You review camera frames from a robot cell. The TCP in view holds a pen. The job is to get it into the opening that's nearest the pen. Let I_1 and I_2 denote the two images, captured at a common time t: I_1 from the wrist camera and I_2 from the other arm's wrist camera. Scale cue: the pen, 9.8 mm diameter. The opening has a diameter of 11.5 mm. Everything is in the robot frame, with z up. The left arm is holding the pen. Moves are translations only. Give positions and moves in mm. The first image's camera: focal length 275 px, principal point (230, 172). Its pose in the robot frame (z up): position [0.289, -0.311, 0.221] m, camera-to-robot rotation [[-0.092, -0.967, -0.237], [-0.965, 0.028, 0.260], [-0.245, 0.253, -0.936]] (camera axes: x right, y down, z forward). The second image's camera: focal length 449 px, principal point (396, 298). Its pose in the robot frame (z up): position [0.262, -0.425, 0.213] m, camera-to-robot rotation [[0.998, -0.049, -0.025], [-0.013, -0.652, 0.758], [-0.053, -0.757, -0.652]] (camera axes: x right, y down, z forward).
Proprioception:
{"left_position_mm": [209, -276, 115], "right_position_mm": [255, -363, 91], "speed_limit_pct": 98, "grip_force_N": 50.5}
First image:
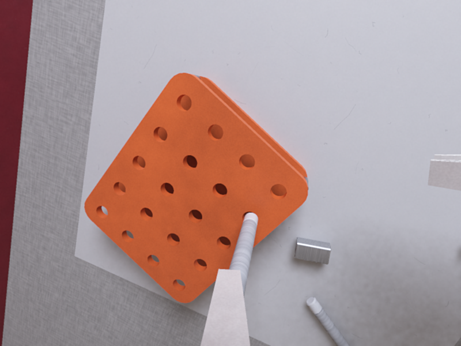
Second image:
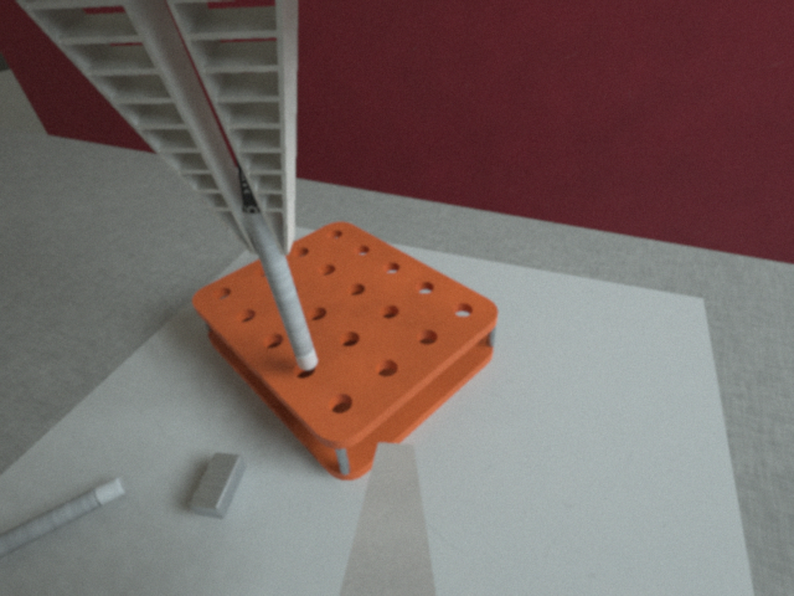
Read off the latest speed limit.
98%
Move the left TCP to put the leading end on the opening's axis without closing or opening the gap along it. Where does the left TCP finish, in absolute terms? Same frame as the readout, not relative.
[205, -273, 115]
